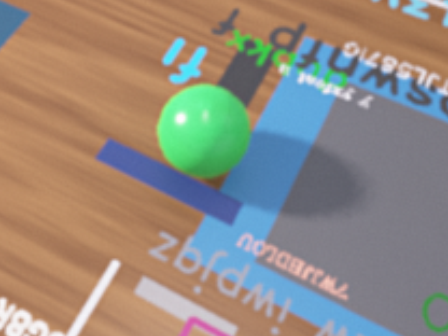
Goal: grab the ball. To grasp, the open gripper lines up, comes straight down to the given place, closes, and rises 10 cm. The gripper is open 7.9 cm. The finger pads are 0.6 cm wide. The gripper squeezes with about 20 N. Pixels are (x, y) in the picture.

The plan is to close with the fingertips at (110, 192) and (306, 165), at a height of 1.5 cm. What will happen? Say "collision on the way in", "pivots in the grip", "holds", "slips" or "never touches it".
slips
